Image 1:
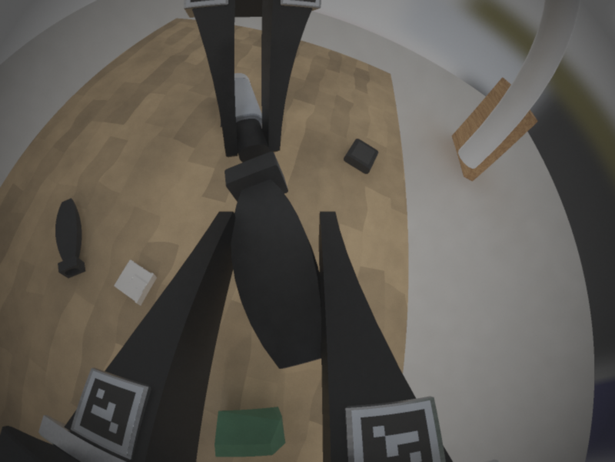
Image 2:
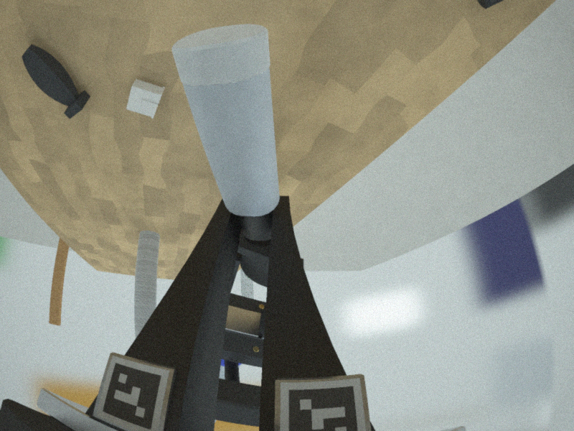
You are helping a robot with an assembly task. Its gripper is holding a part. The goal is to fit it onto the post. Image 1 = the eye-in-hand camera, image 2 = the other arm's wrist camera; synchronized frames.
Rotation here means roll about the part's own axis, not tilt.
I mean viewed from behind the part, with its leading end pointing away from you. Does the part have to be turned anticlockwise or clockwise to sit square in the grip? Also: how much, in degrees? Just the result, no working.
clockwise, 12 deg
